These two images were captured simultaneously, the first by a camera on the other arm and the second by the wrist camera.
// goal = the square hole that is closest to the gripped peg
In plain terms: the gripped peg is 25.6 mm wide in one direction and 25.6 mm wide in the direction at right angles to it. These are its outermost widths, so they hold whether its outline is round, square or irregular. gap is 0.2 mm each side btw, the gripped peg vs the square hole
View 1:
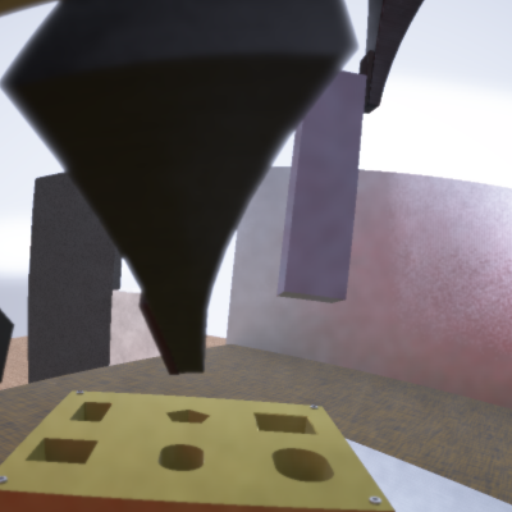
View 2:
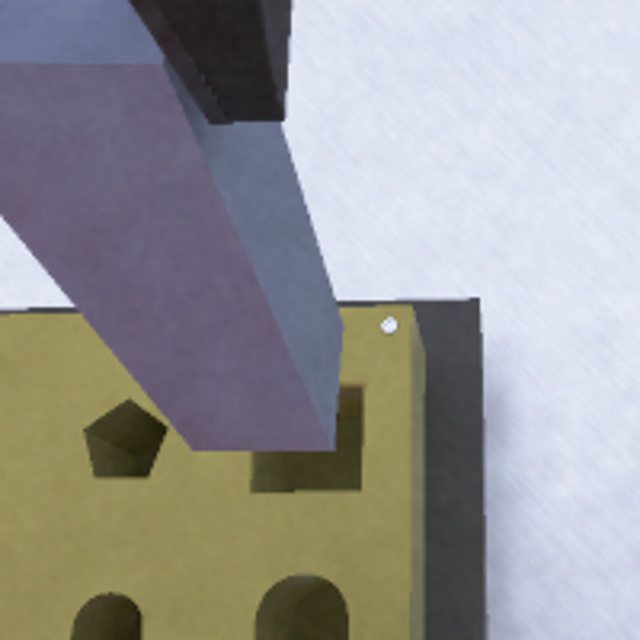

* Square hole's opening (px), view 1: (284, 422)
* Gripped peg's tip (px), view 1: (309, 297)
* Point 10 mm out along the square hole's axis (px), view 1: (287, 402)
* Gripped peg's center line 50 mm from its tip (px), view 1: (321, 188)
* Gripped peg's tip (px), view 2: (270, 386)
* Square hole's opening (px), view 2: (308, 437)
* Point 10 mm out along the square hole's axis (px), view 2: (300, 429)
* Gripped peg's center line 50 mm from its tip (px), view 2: (201, 253)
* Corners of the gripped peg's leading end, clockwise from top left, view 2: (210, 324), (343, 325), (333, 451), (192, 451)
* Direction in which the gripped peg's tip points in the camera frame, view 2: [-0.01, 0.44, 0.90]
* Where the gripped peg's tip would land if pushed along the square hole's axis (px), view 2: (323, 445)
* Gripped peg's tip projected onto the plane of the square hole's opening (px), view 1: (293, 424)
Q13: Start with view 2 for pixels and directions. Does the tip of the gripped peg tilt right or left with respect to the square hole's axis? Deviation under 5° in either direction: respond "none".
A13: none
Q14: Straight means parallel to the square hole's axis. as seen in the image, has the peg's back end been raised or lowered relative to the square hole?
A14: it's been raised.
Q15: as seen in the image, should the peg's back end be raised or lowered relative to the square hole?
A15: it should be lowered.
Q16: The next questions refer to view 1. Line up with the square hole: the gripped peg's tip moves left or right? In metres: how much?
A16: Left, 0.0040 m
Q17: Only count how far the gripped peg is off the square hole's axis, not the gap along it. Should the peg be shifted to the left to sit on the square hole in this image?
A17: Yes
